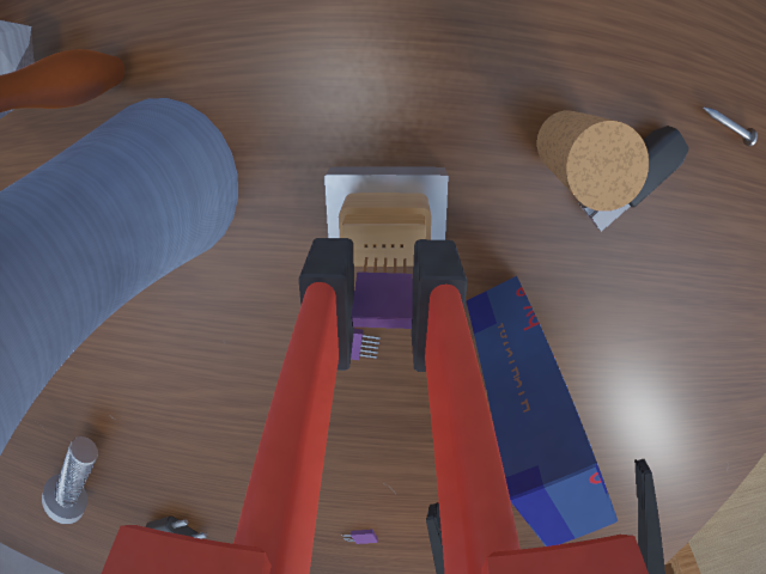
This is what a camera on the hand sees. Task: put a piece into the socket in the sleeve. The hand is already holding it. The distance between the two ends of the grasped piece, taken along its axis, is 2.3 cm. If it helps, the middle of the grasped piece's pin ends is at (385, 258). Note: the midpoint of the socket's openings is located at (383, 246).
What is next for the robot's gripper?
Tilt the piece's back end 14° toward the viewer, pivoting on its leading end. Move the piece 1 mm to the left. Then push it straight in.

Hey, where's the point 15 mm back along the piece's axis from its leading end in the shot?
(383, 298)

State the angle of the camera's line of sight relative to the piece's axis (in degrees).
40°

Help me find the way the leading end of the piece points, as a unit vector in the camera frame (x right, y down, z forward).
[0.04, -0.69, 0.73]

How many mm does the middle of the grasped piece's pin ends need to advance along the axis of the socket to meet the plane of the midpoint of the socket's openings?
9 mm

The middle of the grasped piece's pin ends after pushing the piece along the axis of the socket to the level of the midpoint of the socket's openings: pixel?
(386, 245)

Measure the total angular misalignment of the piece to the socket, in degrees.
14°

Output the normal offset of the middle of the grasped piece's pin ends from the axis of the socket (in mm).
1 mm
